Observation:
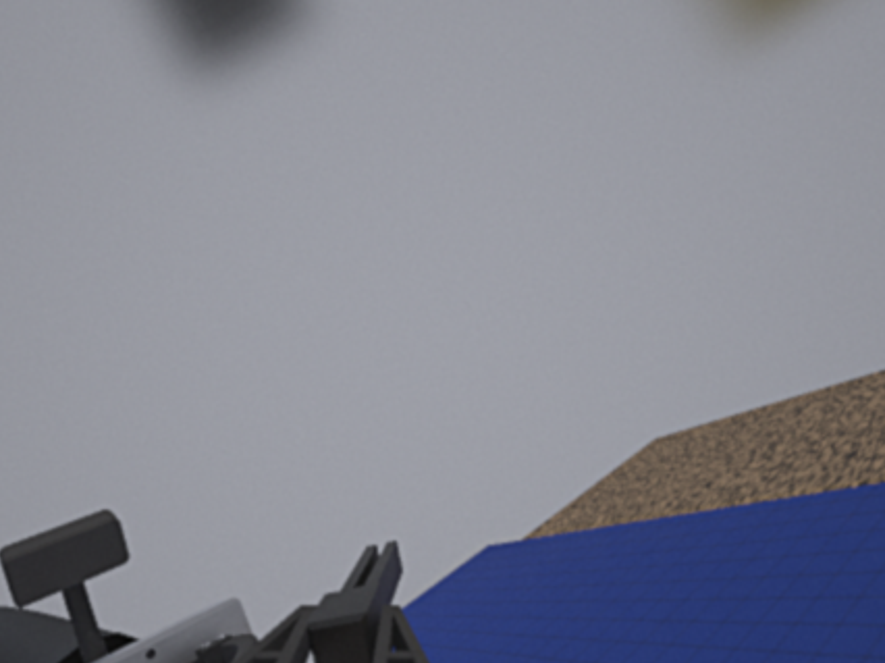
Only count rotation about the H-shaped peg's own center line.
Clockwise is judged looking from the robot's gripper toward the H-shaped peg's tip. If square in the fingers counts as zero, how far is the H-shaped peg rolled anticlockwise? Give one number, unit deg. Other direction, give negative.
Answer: 12.2

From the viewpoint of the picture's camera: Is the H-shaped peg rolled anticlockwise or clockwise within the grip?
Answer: anticlockwise
